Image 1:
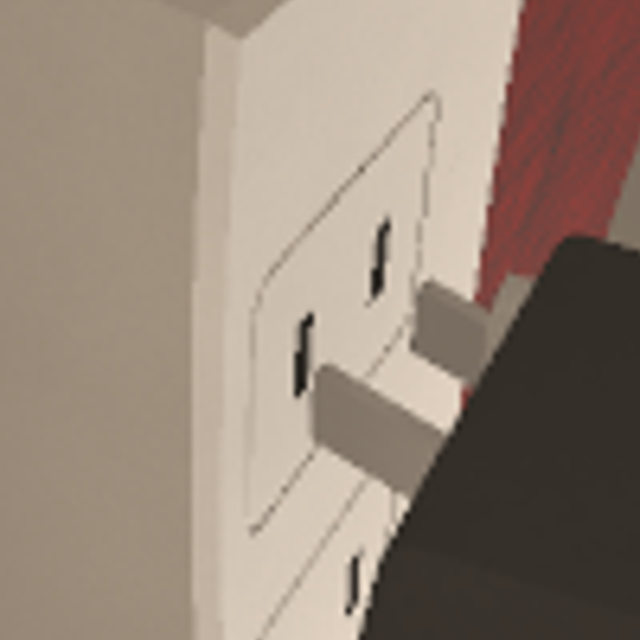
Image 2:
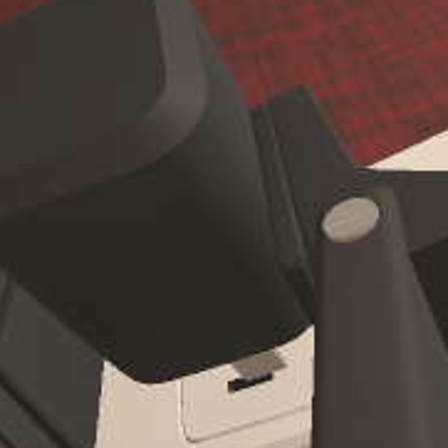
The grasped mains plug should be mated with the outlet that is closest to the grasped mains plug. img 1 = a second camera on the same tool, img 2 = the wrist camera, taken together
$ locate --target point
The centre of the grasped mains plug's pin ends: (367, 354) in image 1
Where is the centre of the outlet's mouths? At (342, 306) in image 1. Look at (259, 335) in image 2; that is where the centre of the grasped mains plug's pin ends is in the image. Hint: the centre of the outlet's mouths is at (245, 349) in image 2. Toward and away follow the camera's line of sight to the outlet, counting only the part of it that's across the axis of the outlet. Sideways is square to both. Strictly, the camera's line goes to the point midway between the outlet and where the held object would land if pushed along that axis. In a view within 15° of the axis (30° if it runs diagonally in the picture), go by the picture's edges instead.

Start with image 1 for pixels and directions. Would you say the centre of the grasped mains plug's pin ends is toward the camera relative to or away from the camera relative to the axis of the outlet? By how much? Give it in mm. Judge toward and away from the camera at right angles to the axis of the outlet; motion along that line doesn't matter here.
1.9 mm away

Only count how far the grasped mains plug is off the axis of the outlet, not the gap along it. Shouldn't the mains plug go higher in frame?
Yes

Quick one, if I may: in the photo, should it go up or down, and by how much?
Up, 2.5 mm

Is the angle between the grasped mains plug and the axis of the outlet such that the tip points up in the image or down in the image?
up

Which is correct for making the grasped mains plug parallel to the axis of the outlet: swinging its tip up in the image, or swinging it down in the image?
down

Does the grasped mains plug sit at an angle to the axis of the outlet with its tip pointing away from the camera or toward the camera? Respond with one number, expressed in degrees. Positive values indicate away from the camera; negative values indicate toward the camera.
+8
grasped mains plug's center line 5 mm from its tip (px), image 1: (421, 386)
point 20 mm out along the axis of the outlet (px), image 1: (595, 405)
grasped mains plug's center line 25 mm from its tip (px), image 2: (195, 257)
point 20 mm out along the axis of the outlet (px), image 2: (190, 272)
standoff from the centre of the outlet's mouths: 2.4 mm
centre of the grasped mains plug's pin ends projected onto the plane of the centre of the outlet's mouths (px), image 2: (264, 344)
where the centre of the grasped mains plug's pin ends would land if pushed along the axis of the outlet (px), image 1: (338, 342)

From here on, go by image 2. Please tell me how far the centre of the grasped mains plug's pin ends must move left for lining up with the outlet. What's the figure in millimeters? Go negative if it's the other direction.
+2.9
